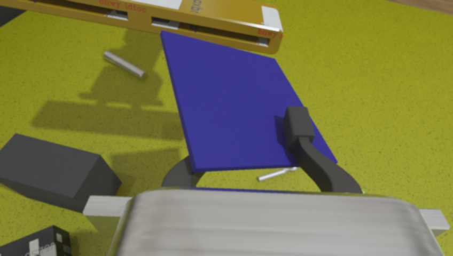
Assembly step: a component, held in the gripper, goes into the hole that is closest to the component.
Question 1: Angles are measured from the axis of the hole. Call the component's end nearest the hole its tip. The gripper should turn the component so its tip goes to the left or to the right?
So the tip goes to the right.

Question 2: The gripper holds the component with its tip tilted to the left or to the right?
The tip is tilted to the left.

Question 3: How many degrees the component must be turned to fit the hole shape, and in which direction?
16° counterclockwise

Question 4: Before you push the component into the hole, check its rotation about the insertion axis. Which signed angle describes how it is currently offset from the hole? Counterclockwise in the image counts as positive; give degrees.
-16°

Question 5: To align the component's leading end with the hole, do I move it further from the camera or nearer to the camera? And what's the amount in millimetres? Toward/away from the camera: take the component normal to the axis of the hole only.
further, 3 mm

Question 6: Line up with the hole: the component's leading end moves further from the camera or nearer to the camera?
further

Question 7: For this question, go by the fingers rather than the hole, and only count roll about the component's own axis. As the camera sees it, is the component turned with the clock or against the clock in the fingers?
with

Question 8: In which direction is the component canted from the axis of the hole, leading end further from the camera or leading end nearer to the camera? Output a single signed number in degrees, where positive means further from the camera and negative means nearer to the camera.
-6

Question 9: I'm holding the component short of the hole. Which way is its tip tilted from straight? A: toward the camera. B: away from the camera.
A
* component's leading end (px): (224, 48)
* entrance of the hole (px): (211, 32)
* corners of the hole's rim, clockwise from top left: (151, 16), (270, 38), (268, 46), (151, 24)
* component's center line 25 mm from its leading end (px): (239, 80)
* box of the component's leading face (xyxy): [160, 29, 274, 61]
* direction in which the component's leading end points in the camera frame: [-0.29, -0.79, 0.54]
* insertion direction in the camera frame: [0.03, -0.73, 0.69]
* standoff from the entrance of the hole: 21 mm
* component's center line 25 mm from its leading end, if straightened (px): (222, 75)
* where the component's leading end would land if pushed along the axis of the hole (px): (226, 29)
